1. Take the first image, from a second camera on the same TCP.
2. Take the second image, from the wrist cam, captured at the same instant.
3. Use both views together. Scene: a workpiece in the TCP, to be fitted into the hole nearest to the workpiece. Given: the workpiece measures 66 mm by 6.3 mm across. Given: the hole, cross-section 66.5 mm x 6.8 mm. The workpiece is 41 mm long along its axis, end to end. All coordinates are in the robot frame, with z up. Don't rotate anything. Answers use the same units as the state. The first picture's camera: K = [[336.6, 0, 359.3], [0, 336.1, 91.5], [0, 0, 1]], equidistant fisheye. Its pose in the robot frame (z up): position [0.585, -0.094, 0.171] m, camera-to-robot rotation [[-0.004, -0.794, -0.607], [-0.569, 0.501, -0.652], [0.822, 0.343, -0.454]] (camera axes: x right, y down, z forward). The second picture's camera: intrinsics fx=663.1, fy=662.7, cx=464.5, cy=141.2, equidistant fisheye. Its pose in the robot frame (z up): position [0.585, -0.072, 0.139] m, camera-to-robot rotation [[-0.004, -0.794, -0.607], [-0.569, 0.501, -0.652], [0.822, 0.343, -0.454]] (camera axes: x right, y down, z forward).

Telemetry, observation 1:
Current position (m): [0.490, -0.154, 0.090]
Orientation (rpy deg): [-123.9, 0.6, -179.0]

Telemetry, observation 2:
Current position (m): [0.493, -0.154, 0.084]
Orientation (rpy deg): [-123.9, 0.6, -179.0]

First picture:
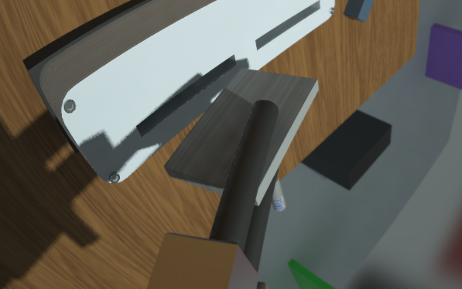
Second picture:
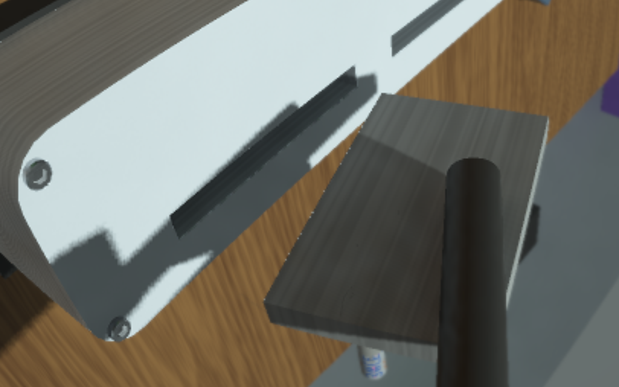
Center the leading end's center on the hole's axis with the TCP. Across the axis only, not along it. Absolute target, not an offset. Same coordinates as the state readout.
[0.493, -0.161, 0.083]

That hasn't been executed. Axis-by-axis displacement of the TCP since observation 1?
[0.003, 0.000, -0.006]
